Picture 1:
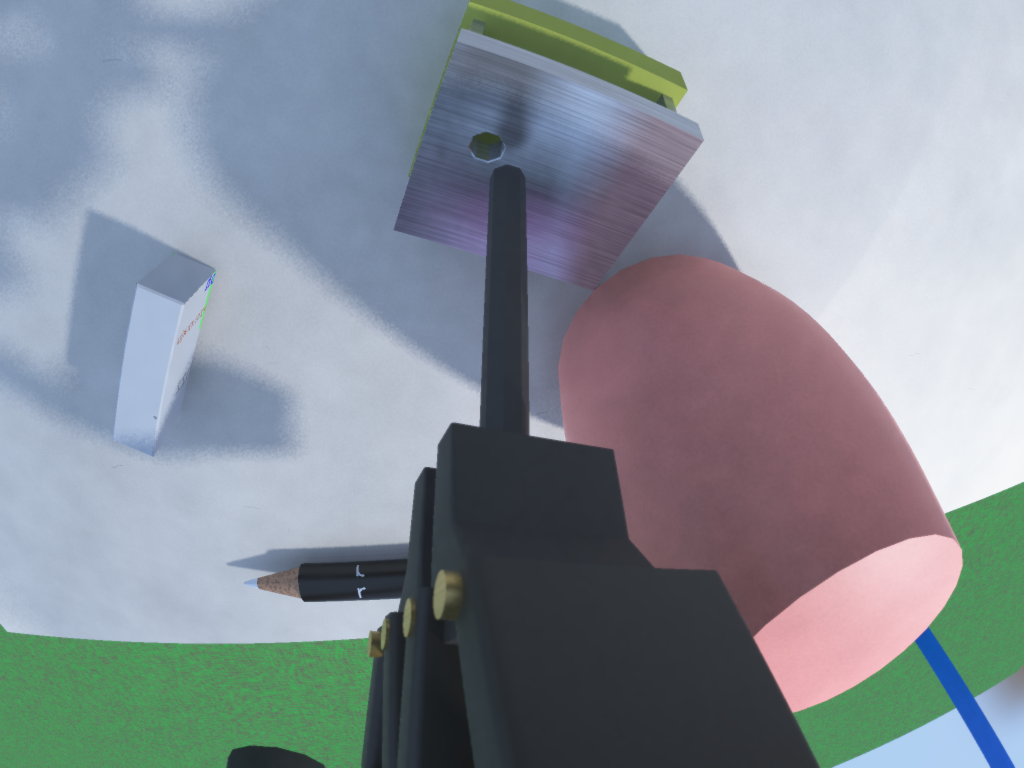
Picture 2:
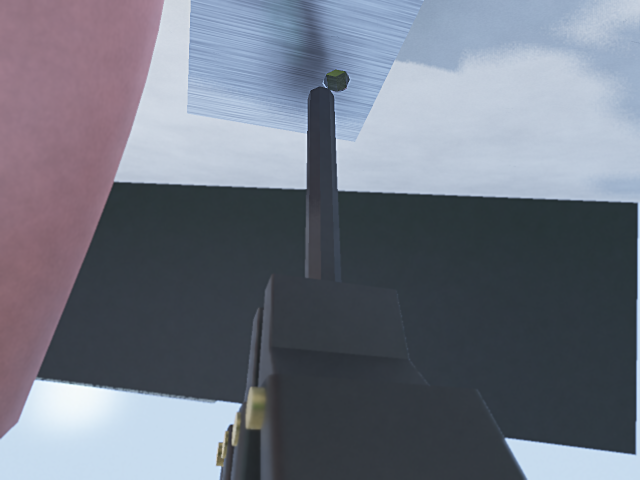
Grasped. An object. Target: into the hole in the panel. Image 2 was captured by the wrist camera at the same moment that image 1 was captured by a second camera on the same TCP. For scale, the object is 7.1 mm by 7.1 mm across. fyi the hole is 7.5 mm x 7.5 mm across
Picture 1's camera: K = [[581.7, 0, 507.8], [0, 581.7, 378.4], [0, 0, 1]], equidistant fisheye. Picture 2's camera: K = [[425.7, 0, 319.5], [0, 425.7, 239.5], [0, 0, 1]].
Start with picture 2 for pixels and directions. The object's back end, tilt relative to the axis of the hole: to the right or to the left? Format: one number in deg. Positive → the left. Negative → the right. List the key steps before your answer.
Tip at (320, 97)
50 mm back along its center line: (322, 242)
If it were straight, that would be at (334, 246)
The difference has a component of 11.3 px to the left
At about 4.47 px/mm, that's 11.3 / 4.47 = 2.5 mm
Its back end leans asin(2.5 / 50) = 3° that way, so its tip points to the right
Final answer: 3
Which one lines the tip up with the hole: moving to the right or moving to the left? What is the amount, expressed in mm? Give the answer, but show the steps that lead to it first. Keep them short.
Tip at (320, 97), hole at (336, 81)
Gap along the axis ≈ 8.9 mm
Pushed straight in, it lands at (319, 77)
Its miss has a component of 17.1 px to the left
Scale that way ≈ 3.34 px/mm
Offset = 17.1 / 3.34 = 5.1 mm
Final answer: 5.1 mm right
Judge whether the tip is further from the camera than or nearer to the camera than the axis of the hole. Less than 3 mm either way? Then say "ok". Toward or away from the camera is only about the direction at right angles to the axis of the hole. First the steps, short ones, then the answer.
Picture 2: tip at (320, 97), hole at (336, 81)
Picture 1: tip at (507, 178), hole at (486, 147)
Let g be the gap along the axis, d the offset away from picture 2's camera, and s the offset to the right in picture 2
s ≈ -5.1 mm
In picture 2 it looks 3.6 mm out along the axis: 0.62 g + 0.79 d + 0.02 s = 3.6
In picture 1 it looks 5.9 mm out along the axis: 0.55 g - 0.82 d + 0.15 s = 5.9
Solving: g = 8.8 mm, d = -2.2 mm
Final answer: ok
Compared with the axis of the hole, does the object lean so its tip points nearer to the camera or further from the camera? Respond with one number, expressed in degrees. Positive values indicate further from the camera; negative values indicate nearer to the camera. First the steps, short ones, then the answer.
Tip at (320, 97)
50 mm back along its center line: (322, 242)
If it were straight, that would be at (334, 246)
The difference has a component of 5.2 px nearer to the camera
At about 2.31 px/mm, that's 5.2 / 2.31 = 2.3 mm
Its back end leans asin(2.3 / 50) = 3° that way, so its tip points further from the camera
Final answer: 3
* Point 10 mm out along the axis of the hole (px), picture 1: (482, 172)
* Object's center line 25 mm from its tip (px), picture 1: (506, 262)
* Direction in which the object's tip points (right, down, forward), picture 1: [0.01, -0.85, 0.52]
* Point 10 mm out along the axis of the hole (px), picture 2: (339, 104)
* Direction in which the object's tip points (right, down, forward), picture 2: [-0.01, -0.83, 0.56]
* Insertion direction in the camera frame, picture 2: [-0.06, -0.85, 0.53]
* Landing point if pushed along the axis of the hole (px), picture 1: (510, 155)
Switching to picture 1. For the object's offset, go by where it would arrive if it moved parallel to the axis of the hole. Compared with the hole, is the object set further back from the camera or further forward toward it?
Further back
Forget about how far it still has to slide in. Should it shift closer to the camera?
Yes
